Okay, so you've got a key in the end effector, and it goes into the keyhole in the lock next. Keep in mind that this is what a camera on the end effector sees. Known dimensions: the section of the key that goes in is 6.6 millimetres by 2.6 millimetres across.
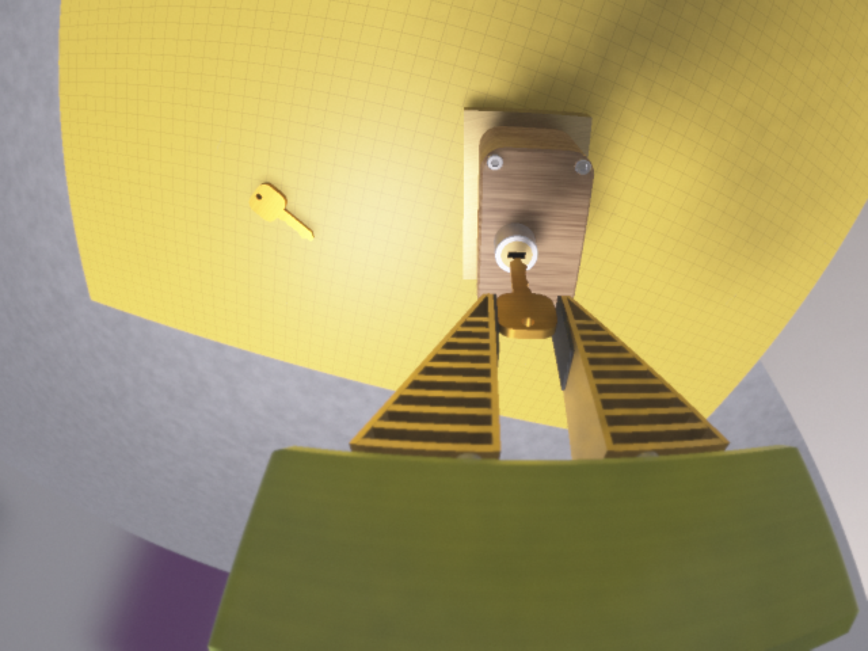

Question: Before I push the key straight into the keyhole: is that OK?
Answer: Yes. It's lined up and straight, so guide it straight in.

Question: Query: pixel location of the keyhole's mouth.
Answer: (516, 255)

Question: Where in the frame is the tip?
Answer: (517, 261)

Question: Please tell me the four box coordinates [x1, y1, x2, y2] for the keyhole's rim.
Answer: [507, 251, 526, 259]

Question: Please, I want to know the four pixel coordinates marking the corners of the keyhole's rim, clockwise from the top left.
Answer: (507, 251), (526, 252), (525, 259), (507, 258)

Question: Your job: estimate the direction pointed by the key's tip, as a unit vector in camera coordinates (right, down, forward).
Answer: [0.07, -0.62, 0.78]

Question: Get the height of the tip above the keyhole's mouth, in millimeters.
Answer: 4.9 mm

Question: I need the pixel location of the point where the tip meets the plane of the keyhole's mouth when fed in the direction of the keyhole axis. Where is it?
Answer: (516, 254)
